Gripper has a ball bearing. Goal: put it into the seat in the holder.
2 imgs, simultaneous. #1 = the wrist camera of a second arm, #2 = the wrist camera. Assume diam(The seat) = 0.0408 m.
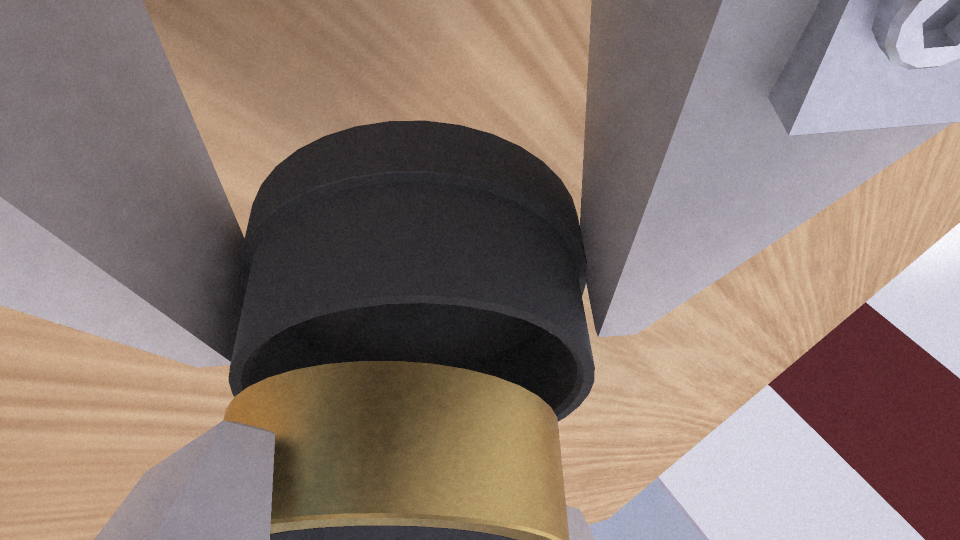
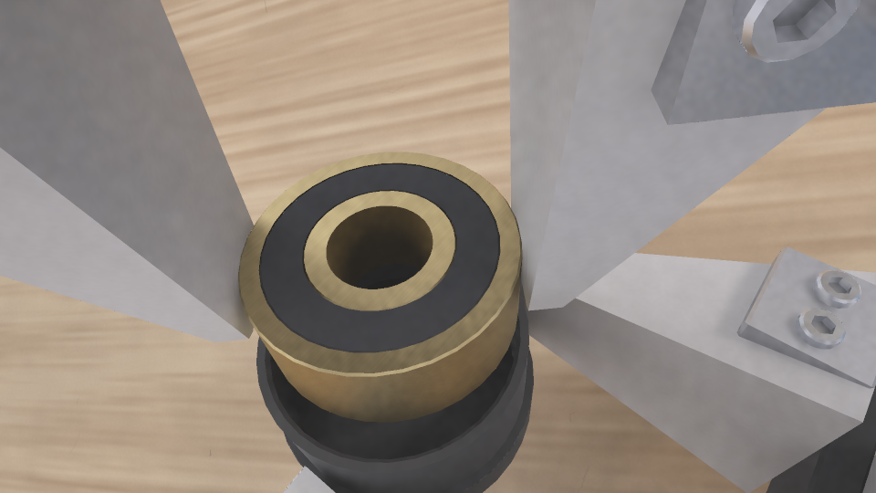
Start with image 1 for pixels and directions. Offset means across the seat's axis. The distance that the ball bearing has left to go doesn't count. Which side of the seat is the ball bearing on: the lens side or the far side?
the far side
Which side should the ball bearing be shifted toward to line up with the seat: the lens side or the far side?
the lens side
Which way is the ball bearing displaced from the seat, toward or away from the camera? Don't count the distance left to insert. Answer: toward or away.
away
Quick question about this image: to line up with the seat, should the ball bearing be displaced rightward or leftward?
It should be displaced rightward.
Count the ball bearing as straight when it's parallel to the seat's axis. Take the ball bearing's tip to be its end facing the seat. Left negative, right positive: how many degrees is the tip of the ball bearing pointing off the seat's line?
1.9°
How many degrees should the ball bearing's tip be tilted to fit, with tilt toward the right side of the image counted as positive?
-1.9°
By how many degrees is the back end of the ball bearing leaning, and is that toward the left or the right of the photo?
1.9°, toward the left.
